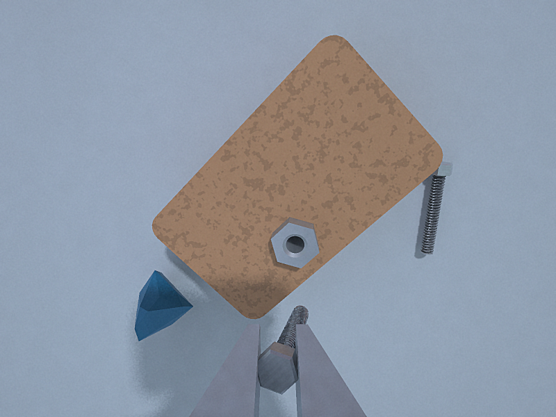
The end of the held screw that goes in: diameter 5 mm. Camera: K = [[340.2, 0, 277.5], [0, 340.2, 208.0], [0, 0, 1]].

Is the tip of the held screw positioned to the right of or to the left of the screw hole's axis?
Right
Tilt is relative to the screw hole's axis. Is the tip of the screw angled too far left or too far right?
Too far right
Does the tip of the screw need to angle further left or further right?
Further left
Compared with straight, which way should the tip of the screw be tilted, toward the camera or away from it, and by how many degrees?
Toward the camera, 15.1°
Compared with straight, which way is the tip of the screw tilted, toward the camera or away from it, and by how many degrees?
Away from the camera, 15.1°
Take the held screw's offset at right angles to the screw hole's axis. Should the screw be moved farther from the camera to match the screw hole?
No
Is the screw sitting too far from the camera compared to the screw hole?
Yes
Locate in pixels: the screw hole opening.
[295, 245]
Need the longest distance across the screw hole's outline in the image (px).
19 px
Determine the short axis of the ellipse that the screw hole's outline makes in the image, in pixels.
17 px
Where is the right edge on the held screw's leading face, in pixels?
[308, 314]
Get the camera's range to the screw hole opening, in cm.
10.9 cm
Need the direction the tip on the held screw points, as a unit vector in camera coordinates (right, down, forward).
[0.20, -0.01, 0.98]
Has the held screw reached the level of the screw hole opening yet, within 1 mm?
No
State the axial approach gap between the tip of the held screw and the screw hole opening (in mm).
10.1 mm
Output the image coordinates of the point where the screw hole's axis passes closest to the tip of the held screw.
[294, 259]
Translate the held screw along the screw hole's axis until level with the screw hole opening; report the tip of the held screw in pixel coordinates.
[301, 295]
